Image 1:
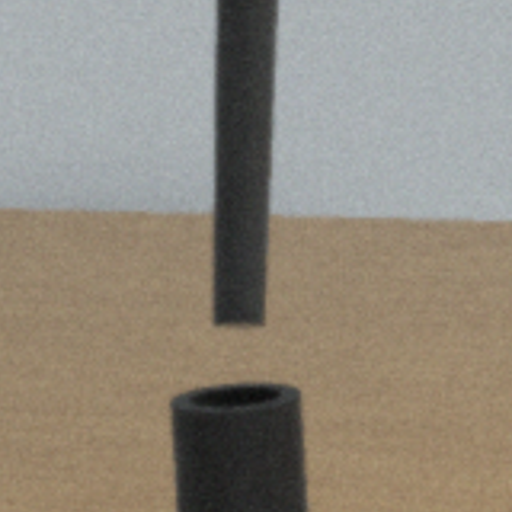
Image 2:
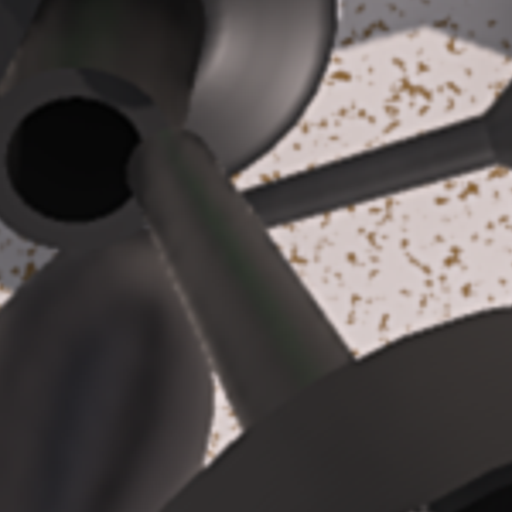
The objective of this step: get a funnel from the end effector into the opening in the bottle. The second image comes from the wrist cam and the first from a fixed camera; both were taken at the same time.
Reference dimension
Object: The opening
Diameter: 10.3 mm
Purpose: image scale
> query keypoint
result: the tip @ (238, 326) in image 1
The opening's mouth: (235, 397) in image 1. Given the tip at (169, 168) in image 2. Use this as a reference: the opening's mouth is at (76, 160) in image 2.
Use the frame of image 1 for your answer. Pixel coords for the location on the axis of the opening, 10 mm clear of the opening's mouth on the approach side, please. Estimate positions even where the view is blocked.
(230, 309)
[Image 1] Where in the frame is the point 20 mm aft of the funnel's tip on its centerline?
(243, 154)
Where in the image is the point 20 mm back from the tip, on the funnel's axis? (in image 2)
(237, 286)
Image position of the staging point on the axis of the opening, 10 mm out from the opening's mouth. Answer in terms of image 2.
(56, 219)
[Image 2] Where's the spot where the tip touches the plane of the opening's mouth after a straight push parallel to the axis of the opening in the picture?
(177, 132)
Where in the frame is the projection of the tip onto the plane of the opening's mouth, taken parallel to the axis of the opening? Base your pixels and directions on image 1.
(242, 382)
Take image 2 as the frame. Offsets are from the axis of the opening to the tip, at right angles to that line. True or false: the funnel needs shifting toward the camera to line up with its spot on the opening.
False
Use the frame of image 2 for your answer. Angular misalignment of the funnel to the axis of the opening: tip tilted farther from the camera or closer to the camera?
Farther
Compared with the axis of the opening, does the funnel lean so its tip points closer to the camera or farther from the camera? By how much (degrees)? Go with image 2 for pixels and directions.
6° farther
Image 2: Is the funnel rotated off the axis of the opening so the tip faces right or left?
Left
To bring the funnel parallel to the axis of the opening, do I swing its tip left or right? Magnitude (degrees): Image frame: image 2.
16° right
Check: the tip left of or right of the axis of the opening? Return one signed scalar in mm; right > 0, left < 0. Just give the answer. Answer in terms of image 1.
0.8
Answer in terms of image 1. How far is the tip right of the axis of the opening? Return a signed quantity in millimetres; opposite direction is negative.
0.8
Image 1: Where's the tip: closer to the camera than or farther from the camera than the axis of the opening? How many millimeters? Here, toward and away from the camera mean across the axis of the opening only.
7.7 mm farther
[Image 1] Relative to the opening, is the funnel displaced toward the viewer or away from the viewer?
Away from the viewer
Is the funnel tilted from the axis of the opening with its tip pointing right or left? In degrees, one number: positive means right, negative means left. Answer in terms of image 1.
-5
